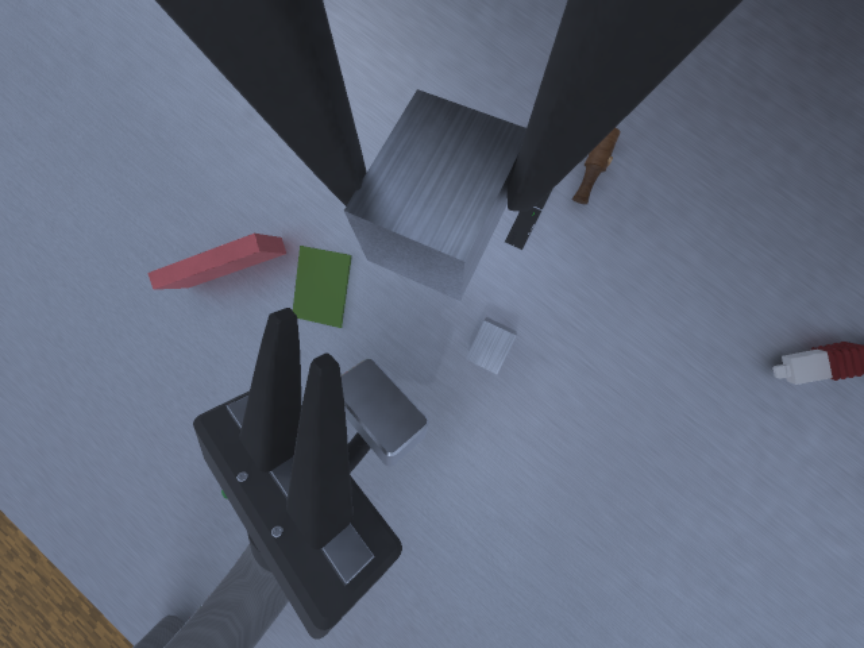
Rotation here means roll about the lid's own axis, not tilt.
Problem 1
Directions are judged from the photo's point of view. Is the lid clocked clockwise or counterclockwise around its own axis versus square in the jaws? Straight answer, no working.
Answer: Clockwise

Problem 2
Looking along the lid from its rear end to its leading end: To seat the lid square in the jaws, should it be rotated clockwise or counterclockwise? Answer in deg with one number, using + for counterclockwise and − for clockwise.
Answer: 26

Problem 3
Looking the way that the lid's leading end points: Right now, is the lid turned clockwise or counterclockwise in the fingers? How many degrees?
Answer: Clockwise, 26°
